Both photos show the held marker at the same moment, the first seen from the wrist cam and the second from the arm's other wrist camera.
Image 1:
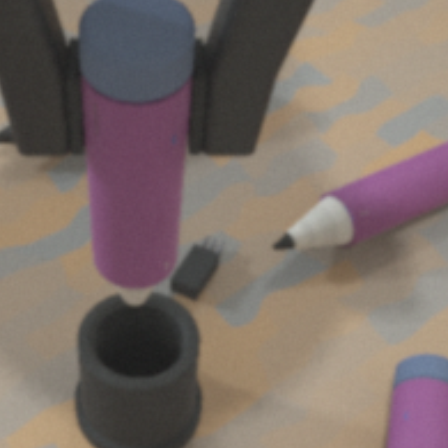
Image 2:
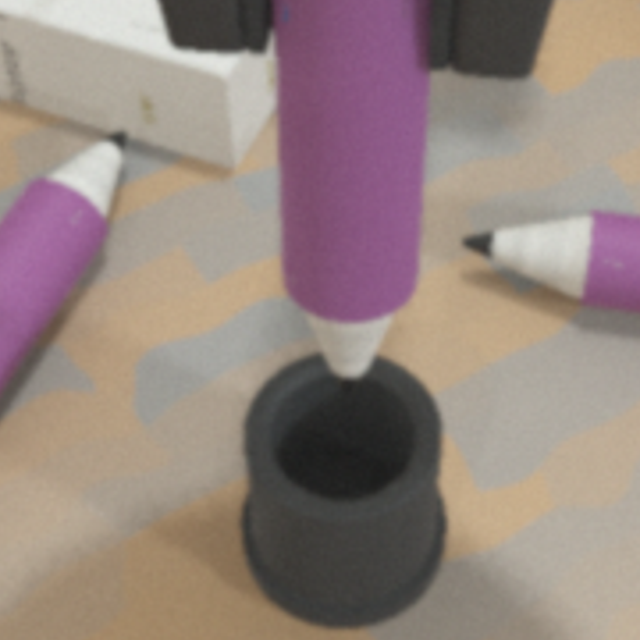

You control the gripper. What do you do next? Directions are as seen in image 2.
Swing the held marker's rear end 7° nearer to the camera, pivoting on its lower end. Then guide it straight in.
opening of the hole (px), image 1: [138, 337]
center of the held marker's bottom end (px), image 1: [134, 307]
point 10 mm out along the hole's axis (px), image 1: [138, 312]
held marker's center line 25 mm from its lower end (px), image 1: [135, 247]
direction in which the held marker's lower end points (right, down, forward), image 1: [-0.01, 0.53, 0.85]
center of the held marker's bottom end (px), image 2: [348, 389]
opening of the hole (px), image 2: [343, 430]
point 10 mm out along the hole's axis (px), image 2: [342, 392]
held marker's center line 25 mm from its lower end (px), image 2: [350, 263]
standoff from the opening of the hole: 11 mm
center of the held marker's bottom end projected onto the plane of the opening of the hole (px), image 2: [348, 432]
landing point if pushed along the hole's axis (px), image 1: [134, 336]
